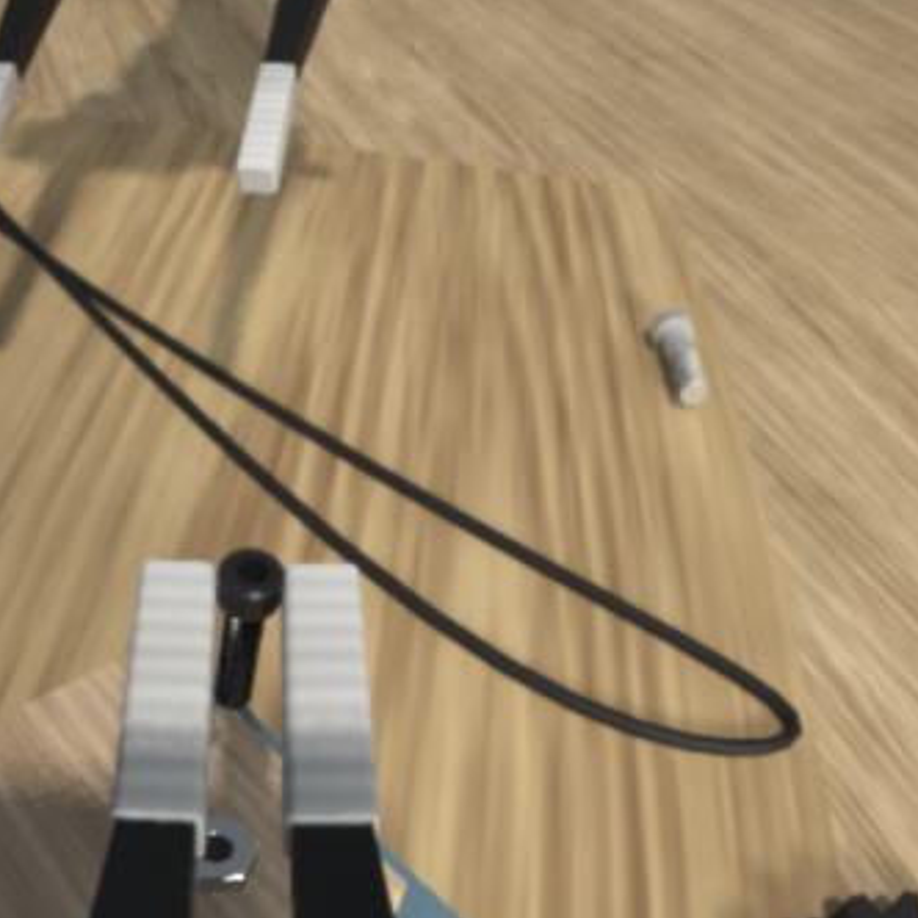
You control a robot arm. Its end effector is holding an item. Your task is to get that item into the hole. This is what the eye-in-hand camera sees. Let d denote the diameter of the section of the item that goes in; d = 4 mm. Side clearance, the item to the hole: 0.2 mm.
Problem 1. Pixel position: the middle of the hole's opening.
(216, 847)

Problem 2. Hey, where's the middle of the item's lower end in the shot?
(232, 696)

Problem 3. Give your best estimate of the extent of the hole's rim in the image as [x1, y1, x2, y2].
[199, 833, 232, 861]

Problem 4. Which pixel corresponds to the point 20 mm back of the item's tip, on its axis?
(250, 581)

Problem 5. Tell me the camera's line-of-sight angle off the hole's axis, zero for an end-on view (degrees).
27.8°

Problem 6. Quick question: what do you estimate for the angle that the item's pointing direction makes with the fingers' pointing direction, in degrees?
85.1°

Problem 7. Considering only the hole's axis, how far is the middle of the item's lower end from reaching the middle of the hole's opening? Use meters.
0.0368 m

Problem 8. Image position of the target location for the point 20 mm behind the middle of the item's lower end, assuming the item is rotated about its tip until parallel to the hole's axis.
(240, 573)

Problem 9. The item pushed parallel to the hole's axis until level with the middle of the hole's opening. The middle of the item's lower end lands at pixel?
(221, 852)

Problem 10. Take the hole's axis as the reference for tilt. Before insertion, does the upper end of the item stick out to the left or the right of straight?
right

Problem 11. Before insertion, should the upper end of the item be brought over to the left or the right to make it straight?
left

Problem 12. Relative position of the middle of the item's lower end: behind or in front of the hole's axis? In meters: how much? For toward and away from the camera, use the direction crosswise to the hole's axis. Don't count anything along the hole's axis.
In front, 0.0007 m

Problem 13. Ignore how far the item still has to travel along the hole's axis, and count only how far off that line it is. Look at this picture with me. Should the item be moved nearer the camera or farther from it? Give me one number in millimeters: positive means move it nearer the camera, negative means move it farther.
-0.7 mm

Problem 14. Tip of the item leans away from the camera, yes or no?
Yes

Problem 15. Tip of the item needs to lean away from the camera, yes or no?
No
